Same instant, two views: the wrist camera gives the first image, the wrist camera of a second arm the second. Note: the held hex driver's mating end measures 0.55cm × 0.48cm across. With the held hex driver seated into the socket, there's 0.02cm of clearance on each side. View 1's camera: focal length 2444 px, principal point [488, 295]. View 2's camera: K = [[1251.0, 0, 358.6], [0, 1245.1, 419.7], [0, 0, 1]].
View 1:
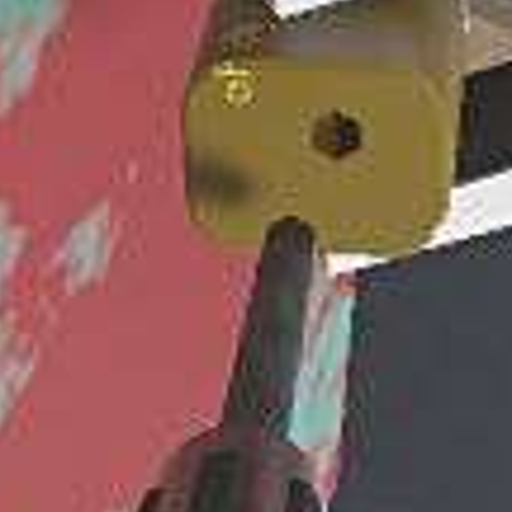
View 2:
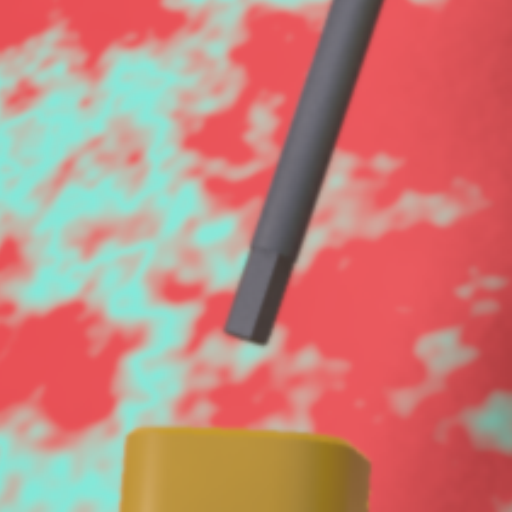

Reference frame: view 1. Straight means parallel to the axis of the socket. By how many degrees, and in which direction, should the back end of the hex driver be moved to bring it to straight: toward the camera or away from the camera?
16°, away from the camera
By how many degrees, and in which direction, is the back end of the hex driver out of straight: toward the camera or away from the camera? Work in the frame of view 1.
16°, toward the camera
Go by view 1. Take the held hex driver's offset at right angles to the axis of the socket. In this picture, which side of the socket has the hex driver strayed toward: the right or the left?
It has strayed toward the left.
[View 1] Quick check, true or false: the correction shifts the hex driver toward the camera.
True
